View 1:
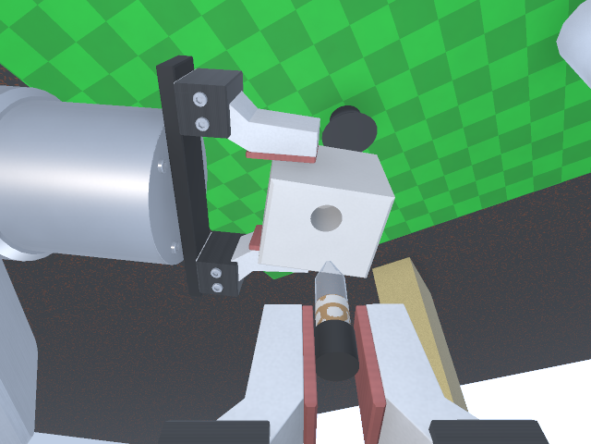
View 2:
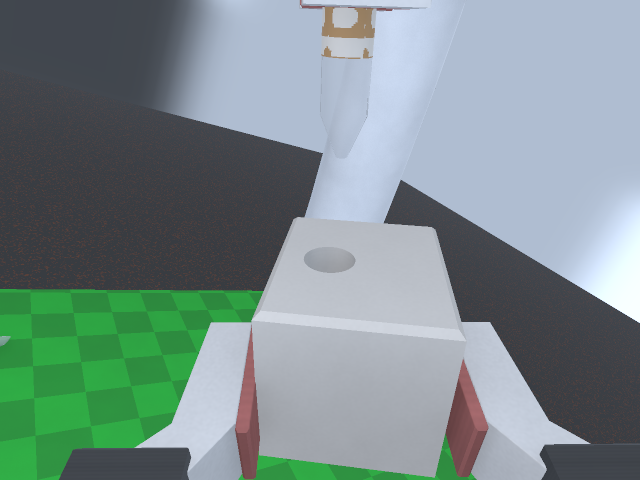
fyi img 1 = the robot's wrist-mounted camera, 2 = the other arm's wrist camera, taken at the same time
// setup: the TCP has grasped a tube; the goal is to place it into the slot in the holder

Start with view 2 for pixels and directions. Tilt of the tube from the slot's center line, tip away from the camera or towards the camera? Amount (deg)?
1.4° away
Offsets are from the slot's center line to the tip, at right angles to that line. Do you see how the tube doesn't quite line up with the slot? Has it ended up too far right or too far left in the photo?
It's ended up too far right.
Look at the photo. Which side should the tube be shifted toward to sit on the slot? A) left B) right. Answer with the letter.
A
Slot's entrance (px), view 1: [326, 218]
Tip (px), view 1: [328, 263]
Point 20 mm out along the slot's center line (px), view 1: [330, 256]
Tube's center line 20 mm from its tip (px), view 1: [332, 315]
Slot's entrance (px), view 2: [329, 259]
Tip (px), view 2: [341, 156]
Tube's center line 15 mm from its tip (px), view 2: [346, 68]
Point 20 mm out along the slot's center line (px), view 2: [333, 165]
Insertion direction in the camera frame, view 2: [-0.03, 0.89, 0.45]
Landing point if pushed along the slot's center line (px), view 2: [336, 260]
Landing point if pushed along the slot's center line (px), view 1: [324, 221]
